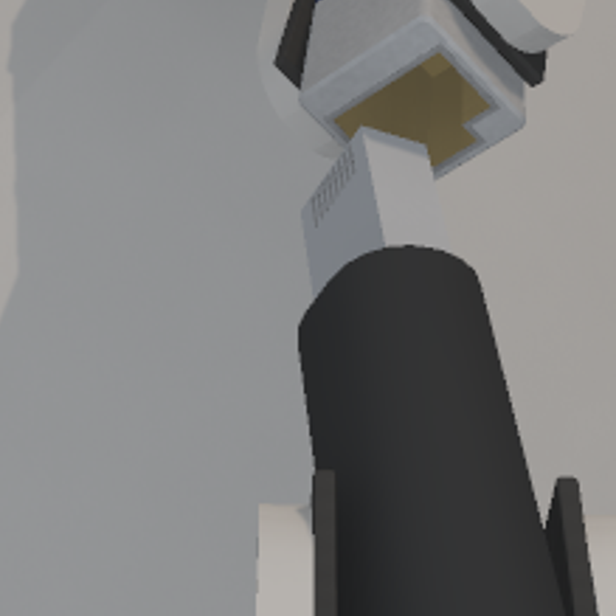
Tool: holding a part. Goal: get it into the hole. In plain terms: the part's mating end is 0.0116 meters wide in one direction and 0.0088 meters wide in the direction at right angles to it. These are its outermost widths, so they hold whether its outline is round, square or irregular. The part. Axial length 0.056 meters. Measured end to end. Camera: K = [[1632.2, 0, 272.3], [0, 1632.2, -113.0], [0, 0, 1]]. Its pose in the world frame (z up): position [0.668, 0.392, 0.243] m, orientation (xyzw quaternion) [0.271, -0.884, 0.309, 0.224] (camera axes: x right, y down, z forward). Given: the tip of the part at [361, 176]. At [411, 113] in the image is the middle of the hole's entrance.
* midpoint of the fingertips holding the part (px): [436, 529]
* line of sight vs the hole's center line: 36 deg
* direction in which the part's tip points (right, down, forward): [-0.10, -0.59, 0.80]
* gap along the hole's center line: 3.1 mm
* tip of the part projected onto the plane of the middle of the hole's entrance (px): [364, 155]

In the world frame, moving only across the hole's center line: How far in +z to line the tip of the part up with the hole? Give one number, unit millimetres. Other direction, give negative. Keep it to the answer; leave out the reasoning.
6.1

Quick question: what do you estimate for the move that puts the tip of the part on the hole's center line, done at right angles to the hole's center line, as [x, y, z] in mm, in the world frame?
[0.2, -2.3, 6.1]

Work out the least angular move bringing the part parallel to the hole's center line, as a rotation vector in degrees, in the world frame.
[-2, 5, -14]

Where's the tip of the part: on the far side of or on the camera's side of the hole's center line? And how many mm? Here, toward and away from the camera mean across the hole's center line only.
far side, 5.2 mm

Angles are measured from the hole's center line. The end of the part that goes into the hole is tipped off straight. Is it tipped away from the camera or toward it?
toward

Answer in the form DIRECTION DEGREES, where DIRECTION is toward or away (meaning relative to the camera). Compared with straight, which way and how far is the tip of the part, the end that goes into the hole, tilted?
toward 8

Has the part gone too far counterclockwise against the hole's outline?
Yes

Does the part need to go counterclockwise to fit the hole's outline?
No

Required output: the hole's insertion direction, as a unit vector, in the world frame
[0.00, -0.93, -0.36]

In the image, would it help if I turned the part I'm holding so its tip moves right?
Yes
